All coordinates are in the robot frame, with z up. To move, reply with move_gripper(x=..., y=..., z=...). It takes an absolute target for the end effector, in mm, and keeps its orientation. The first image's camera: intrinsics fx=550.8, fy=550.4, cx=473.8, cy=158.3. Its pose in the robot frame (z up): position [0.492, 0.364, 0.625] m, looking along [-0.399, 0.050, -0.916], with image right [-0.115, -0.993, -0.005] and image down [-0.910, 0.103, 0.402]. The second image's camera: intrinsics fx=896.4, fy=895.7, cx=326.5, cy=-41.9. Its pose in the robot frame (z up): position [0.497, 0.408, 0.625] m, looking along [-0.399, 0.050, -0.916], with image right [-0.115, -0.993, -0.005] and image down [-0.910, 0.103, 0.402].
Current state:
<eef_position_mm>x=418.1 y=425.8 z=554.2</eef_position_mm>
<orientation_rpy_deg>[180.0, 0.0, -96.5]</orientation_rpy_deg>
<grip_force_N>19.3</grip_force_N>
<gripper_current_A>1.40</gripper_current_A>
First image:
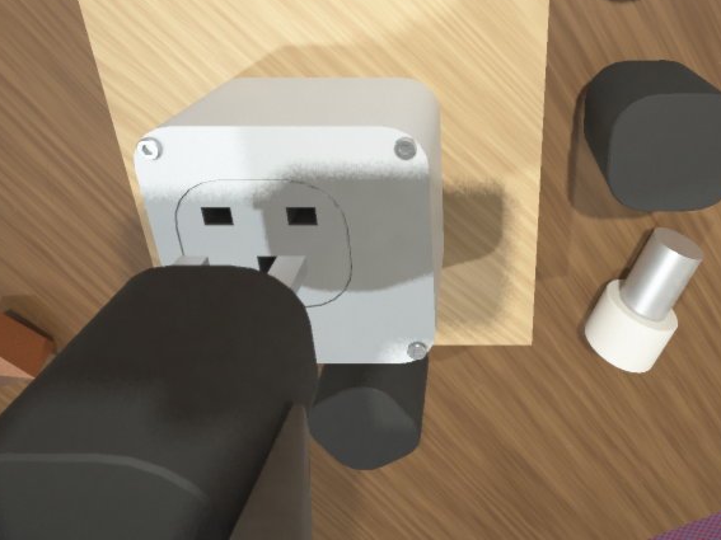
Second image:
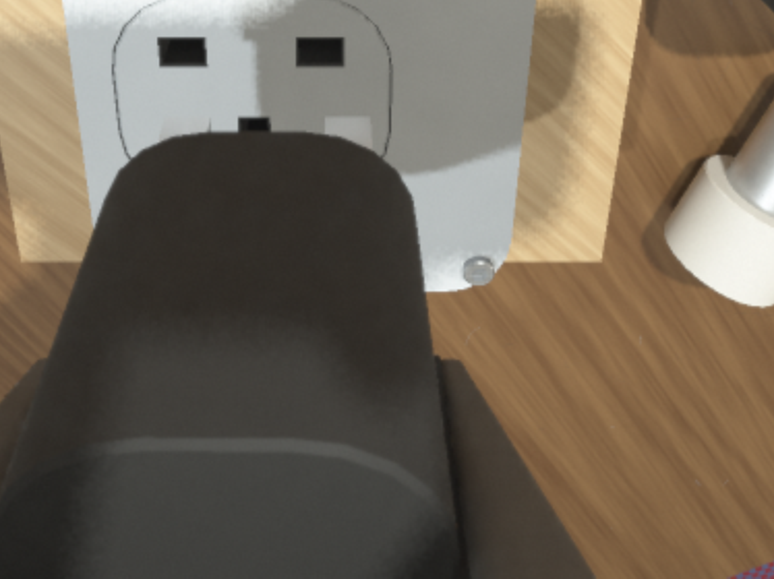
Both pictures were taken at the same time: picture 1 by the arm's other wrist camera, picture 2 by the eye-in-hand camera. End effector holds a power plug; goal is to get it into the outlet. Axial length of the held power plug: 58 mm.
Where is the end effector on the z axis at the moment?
554.2 mm
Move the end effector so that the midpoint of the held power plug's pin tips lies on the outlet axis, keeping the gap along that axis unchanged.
move_gripper(x=418.9, y=429.8, z=554.2)
